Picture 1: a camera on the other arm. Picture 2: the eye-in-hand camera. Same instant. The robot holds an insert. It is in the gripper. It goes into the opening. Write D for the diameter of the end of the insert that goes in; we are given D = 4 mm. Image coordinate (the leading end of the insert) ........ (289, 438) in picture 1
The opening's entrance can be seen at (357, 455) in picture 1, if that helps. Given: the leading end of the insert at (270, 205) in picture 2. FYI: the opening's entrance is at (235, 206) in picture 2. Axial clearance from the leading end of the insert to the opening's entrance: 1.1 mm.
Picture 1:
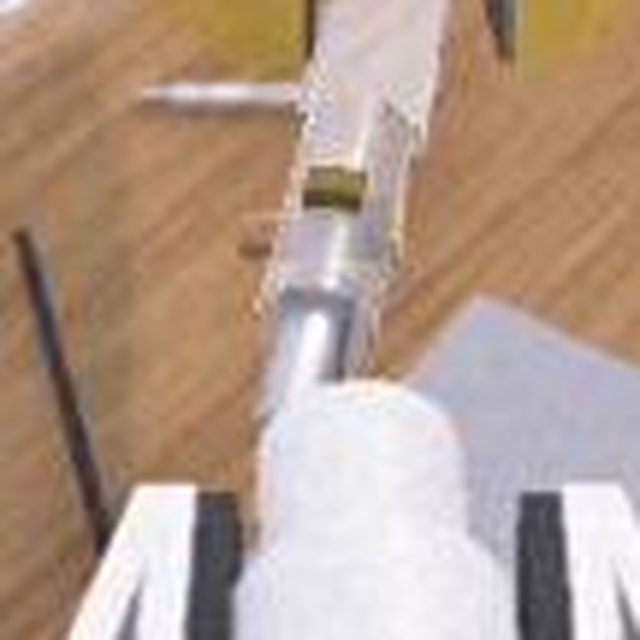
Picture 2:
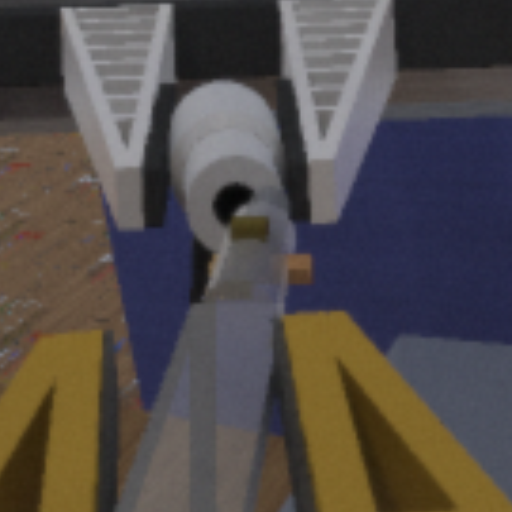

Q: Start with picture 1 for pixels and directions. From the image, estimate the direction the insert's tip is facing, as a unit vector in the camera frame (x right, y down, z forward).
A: [-0.13, 0.59, -0.80]
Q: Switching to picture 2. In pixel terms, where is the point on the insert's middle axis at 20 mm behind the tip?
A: (246, 293)
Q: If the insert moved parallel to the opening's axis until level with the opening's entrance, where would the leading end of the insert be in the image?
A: (269, 201)
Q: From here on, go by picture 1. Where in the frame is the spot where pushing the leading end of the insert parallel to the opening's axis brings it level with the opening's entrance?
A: (289, 454)
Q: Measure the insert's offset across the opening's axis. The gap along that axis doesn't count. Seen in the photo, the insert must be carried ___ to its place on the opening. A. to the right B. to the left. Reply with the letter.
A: A
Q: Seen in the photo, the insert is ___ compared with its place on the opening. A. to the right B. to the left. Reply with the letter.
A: B
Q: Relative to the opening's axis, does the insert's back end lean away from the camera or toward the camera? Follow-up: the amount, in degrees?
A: toward, 0.1°
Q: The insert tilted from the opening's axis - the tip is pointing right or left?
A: left
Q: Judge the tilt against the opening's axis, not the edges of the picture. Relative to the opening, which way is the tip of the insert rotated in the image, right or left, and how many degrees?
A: Left, 11.3 degrees
